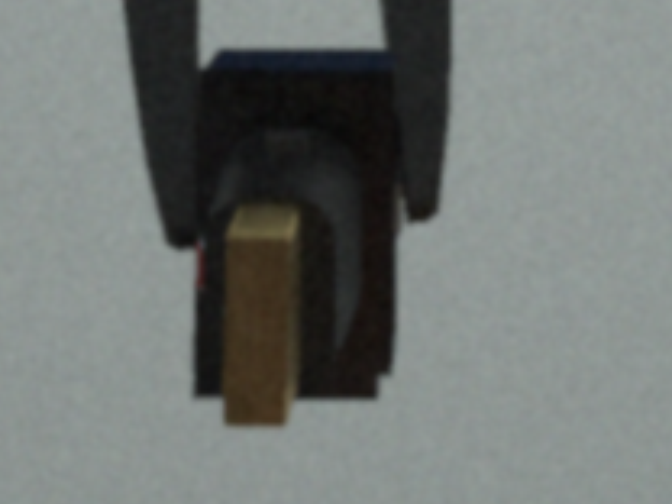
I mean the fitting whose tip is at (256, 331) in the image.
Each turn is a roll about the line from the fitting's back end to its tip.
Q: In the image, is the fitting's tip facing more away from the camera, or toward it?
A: toward

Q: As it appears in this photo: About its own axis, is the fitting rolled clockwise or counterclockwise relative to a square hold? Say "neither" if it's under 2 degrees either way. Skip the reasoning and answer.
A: clockwise
